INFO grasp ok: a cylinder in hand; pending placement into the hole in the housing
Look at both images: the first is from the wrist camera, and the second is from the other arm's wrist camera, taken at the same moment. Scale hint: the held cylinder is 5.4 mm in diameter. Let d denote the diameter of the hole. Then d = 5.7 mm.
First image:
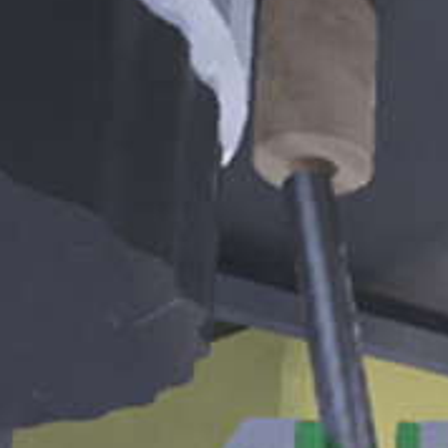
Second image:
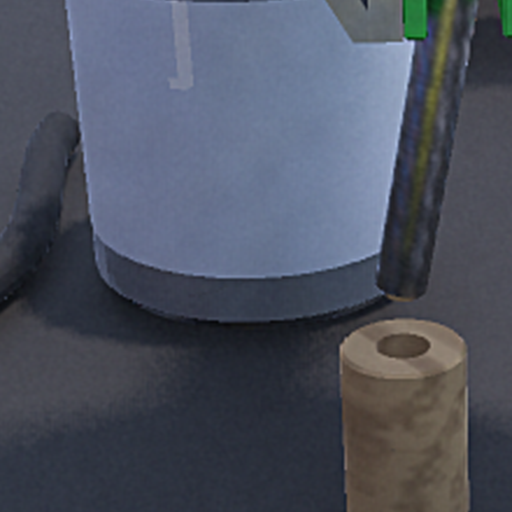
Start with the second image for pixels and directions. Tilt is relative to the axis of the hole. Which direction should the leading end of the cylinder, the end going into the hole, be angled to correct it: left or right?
right
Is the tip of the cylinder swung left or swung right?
It's swung left.
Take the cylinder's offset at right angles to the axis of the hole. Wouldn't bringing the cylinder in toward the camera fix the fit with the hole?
Yes
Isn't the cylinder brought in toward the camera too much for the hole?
No
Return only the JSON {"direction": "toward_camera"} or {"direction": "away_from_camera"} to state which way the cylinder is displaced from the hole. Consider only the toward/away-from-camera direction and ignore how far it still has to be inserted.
{"direction": "away_from_camera"}
